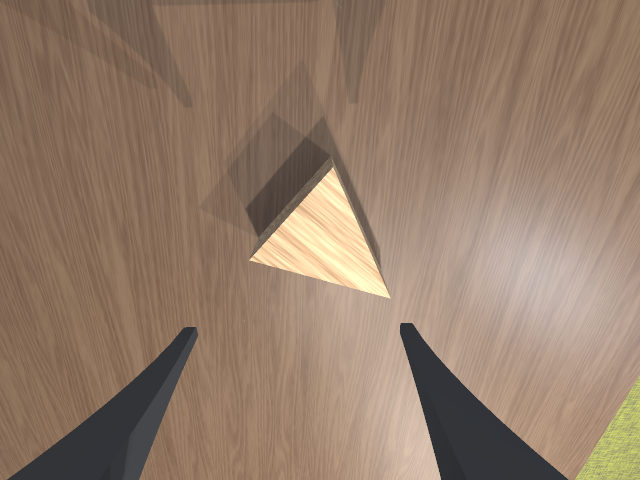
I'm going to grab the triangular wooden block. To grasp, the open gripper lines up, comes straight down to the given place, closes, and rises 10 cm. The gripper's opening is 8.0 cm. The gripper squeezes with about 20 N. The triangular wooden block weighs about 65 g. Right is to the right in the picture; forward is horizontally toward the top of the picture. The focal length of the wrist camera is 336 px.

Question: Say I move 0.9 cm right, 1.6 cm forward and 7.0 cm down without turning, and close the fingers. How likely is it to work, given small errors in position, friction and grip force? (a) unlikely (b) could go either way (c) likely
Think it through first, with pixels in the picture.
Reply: Open fingertips: (249, 226) and (390, 223)
Their height above the table: 3.9 cm
Way in: clear.
Between the pads: nothing. They close 0.5 cm short of it.
Answer: a
